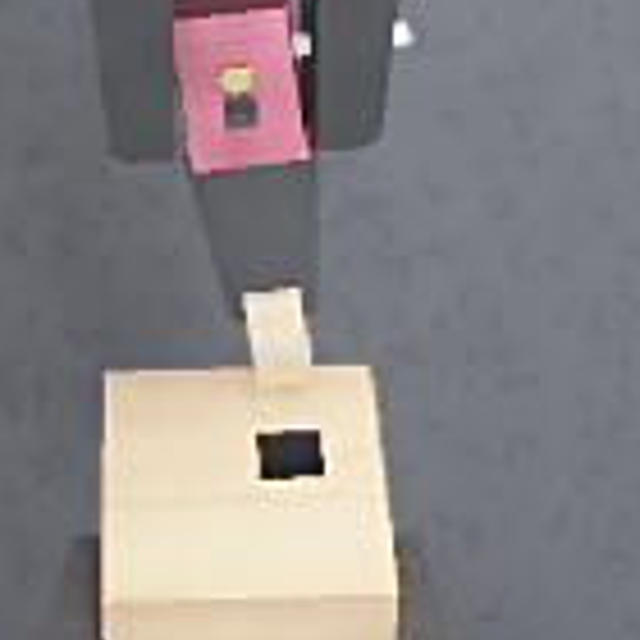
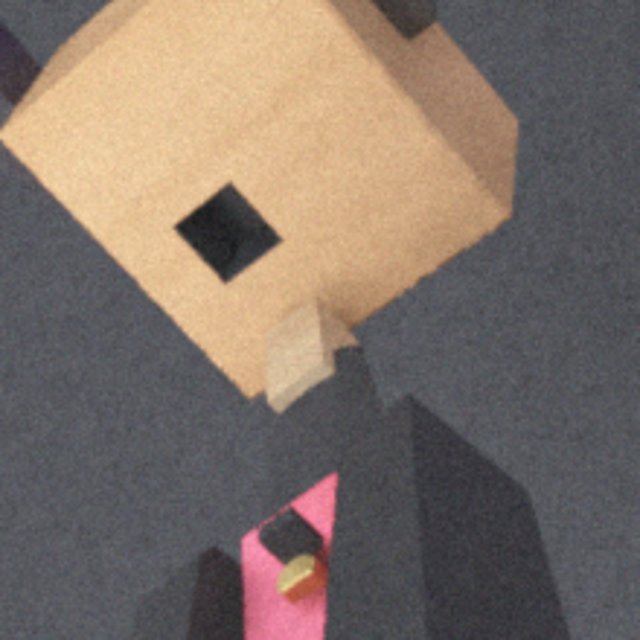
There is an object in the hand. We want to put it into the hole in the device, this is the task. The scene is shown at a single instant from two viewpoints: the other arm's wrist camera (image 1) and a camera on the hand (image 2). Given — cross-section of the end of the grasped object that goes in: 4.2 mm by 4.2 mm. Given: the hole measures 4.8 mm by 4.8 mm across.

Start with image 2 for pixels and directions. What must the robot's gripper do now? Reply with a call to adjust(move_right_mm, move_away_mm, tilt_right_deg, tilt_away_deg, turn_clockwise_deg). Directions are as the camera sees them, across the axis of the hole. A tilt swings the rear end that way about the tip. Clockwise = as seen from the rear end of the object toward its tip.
adjust(-7.0, -4.4, -9, 3, -1)
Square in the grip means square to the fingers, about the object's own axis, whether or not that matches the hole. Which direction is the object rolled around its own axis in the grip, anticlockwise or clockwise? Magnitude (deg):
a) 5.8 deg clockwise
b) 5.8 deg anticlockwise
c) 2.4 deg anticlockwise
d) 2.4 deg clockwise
a
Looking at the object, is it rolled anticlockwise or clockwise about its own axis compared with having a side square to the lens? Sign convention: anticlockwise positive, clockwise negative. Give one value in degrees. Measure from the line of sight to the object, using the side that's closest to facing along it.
34.9
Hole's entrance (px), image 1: [290, 454]
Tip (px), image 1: [284, 368]
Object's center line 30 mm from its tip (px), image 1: [233, 45]
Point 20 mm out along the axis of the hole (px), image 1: [295, 260]
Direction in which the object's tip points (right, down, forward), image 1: [0.13, 0.83, 0.54]
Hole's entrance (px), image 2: [227, 233]
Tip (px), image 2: [311, 336]
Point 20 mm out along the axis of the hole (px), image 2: [165, 395]
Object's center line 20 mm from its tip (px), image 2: [327, 512]
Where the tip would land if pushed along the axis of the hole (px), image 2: [313, 327]
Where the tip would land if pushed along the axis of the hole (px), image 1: [284, 379]
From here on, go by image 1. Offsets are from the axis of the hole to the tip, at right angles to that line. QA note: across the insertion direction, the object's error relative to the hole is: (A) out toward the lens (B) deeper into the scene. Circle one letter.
B
